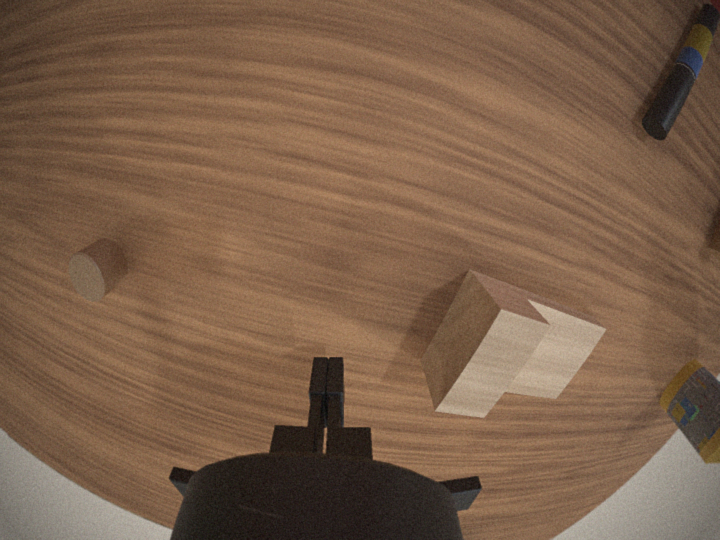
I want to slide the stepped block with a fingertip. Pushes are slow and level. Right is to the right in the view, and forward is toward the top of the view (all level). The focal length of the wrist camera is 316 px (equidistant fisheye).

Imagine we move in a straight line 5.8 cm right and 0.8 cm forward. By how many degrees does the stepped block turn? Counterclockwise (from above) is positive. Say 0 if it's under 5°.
0

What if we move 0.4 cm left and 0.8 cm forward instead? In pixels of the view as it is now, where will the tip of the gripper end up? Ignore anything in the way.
[319, 362]

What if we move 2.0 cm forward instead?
[327, 342]

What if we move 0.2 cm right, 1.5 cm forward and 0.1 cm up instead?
[331, 351]
